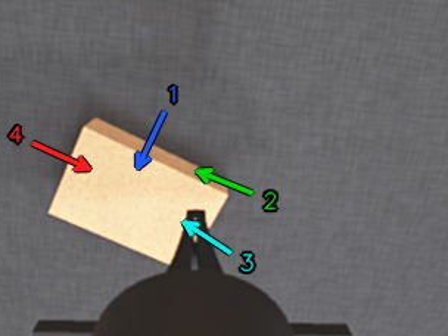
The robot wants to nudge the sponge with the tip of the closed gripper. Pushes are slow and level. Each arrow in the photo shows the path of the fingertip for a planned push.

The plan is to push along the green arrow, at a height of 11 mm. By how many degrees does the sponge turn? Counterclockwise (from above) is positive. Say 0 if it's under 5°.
13
